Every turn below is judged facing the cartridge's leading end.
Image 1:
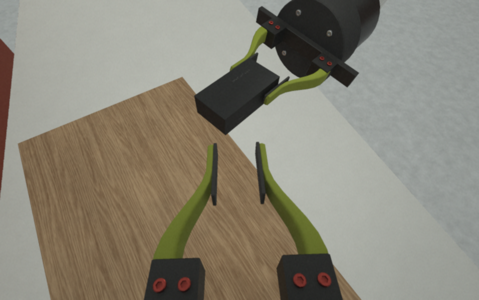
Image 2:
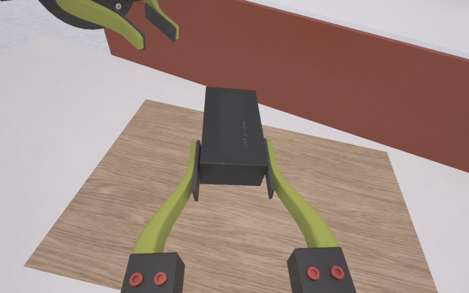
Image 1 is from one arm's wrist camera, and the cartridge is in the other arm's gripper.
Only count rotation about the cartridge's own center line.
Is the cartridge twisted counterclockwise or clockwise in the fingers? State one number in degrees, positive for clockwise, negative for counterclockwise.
-7.2
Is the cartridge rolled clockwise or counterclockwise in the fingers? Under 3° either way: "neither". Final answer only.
Counterclockwise
